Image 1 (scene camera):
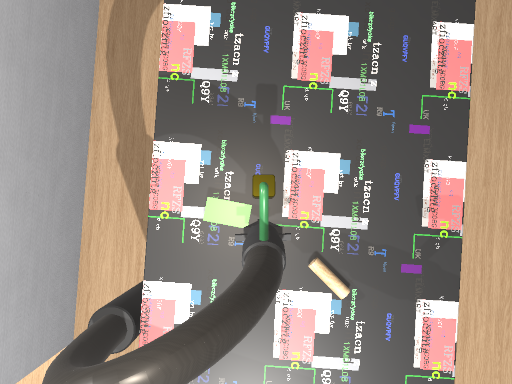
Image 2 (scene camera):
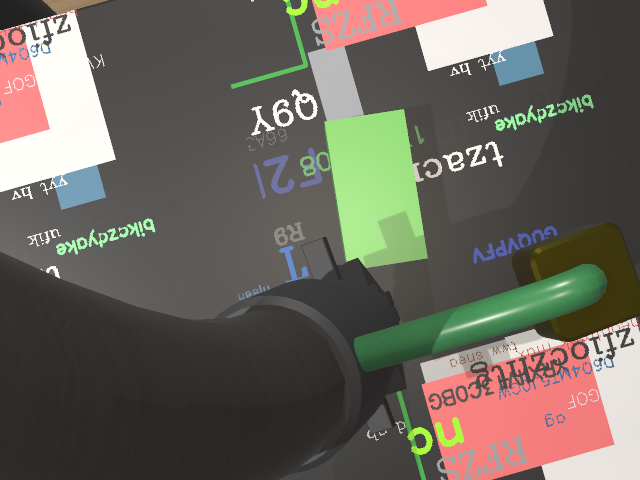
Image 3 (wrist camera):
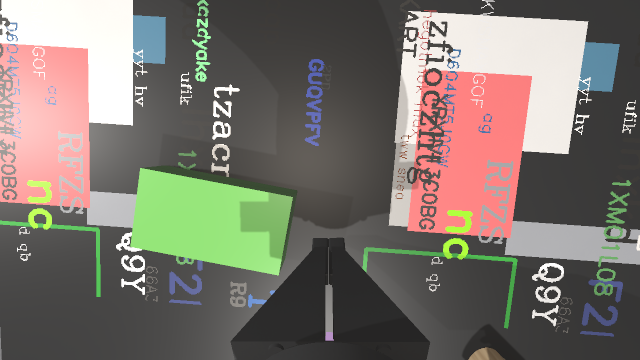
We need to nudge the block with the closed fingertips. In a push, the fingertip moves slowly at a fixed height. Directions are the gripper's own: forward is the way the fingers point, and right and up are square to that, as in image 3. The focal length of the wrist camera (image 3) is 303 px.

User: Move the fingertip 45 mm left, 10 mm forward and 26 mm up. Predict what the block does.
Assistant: It slides, and turns counterclockwise by about 15° (seen from above).

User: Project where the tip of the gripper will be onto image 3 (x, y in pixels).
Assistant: (250, 196)

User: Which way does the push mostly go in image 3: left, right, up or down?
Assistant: left

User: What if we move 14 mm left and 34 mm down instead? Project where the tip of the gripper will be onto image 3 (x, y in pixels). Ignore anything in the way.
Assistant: (306, 286)

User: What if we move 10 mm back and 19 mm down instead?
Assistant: (328, 279)
